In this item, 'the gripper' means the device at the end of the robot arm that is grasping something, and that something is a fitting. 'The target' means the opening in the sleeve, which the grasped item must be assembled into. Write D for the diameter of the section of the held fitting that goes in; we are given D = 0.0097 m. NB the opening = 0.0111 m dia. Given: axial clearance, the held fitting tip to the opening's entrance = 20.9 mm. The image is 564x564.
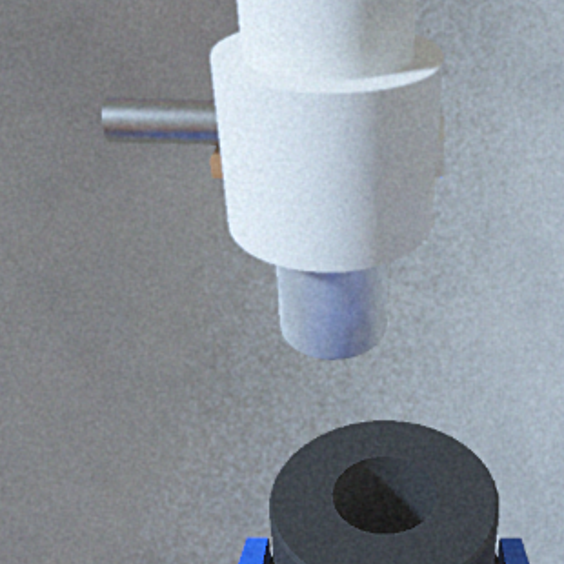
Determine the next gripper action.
Tilt the fitting's back end 4 degrees away from the camera, pivoting on its leading end. Shift the fitting 4.7 mm right. Then slide it straight in.
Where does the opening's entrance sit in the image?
x=384, y=493
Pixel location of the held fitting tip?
x=334, y=327
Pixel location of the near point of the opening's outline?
x=386, y=534
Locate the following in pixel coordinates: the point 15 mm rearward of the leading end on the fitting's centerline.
x=331, y=179
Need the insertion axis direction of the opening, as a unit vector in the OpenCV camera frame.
[-0.01, 0.86, 0.51]
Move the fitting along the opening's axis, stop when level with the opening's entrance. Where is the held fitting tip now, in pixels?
x=340, y=492
